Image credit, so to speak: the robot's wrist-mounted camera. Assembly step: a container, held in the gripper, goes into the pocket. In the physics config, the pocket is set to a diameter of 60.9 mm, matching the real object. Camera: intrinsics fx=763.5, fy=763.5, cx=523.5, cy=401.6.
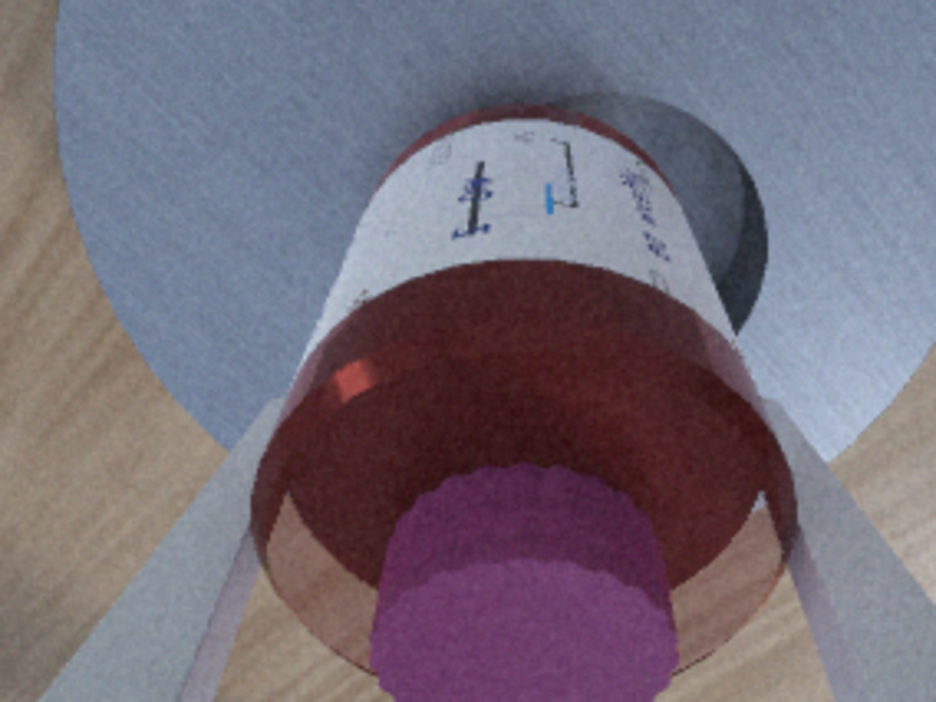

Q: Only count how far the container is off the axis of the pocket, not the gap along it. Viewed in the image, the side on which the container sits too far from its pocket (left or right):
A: Left
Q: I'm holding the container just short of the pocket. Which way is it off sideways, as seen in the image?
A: Left.
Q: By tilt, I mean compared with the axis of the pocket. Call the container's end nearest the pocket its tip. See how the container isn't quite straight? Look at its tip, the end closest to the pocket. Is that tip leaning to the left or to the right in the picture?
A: Left
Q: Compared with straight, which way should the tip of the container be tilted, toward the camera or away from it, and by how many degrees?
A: Away from the camera, 4°
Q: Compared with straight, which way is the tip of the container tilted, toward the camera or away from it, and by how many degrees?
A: Toward the camera, 4°
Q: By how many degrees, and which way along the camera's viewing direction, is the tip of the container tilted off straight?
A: 4° toward the camera
